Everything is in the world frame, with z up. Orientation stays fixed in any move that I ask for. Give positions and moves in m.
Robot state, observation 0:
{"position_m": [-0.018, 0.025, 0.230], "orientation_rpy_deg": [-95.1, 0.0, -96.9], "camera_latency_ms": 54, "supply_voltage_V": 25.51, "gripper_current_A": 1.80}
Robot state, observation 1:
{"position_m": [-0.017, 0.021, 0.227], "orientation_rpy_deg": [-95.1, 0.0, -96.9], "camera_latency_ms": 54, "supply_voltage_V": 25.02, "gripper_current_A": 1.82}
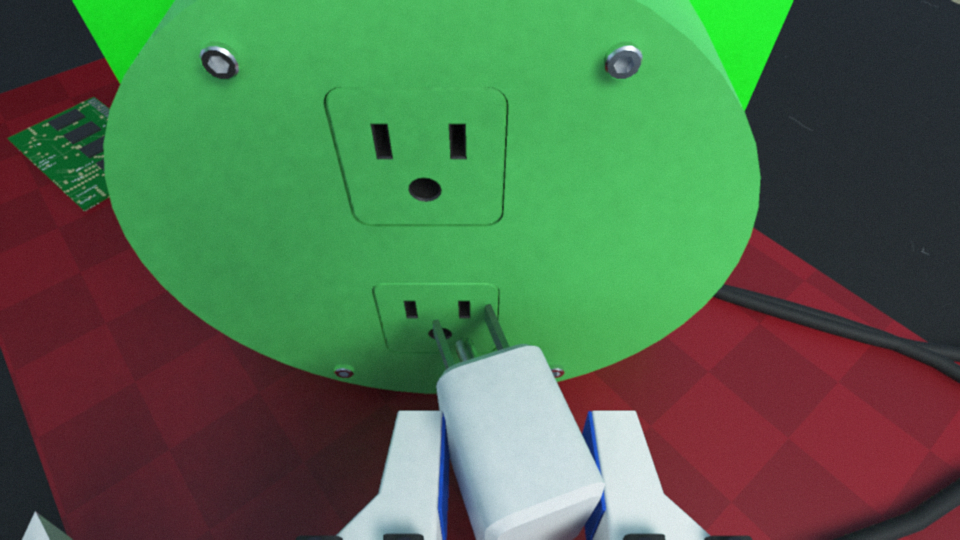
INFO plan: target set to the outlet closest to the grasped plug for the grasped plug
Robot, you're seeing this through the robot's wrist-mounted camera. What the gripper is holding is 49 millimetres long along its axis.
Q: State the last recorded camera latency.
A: 54 ms
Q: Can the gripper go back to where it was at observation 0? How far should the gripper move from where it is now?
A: [-0.001, 0.004, 0.003]
